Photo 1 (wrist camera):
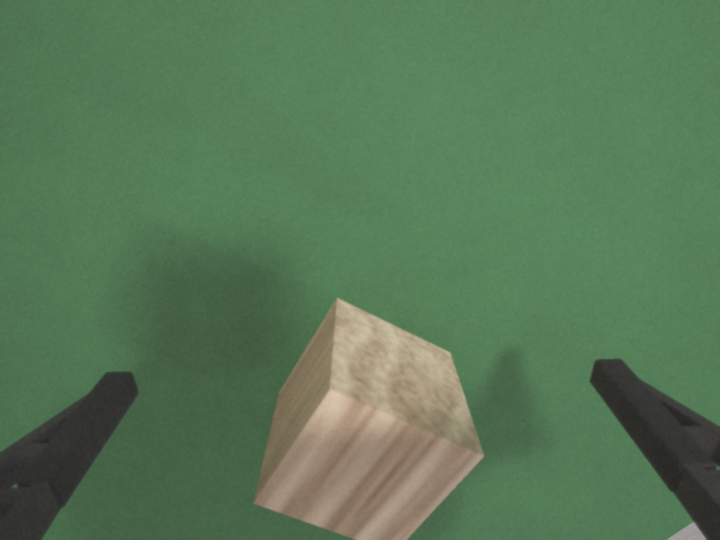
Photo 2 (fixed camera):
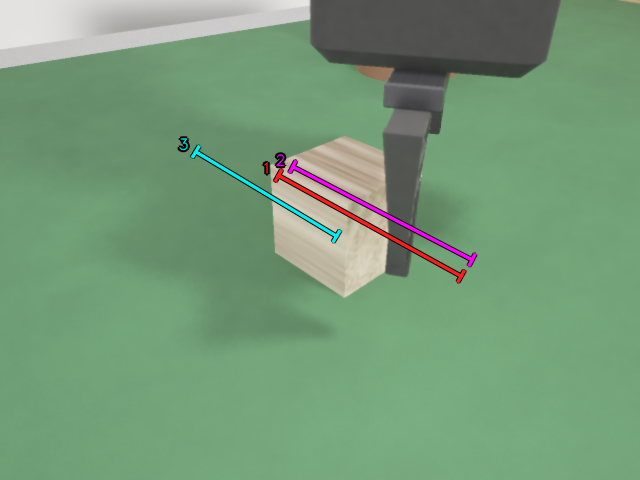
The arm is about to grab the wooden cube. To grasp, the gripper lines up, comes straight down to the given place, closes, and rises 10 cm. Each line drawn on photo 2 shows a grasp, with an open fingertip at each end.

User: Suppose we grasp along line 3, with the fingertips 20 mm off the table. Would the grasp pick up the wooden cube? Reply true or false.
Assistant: false
